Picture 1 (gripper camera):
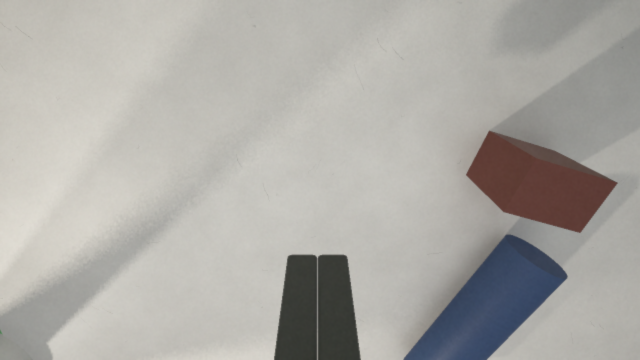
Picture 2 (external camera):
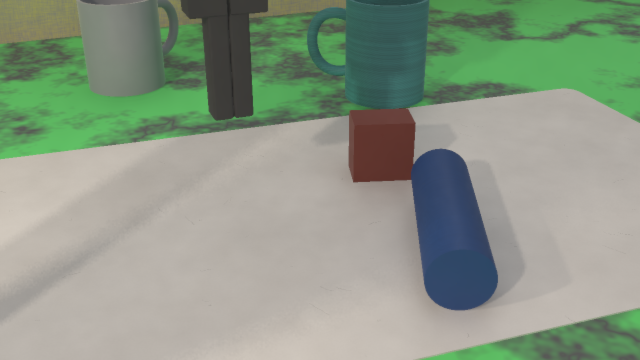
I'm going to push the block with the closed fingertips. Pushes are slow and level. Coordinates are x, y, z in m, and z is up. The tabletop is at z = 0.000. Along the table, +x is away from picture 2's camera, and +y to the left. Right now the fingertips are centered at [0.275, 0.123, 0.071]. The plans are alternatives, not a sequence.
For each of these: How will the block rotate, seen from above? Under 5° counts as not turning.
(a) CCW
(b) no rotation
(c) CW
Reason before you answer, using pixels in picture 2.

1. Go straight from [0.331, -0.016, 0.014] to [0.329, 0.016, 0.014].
Center of mass: [380, 145]
Path: [433, 158] to [389, 159]
Looking along the push, its line passes 0.008 m left of the center of mass.
Pushing on the left turns it clockwise.
Answer: c

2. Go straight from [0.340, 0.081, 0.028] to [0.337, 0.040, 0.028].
Center of mass: [380, 145]
Path: [301, 135] to [356, 136]
The line of the push goes through the center of mass.
That leaves almost no lever to turn it.
Answer: b
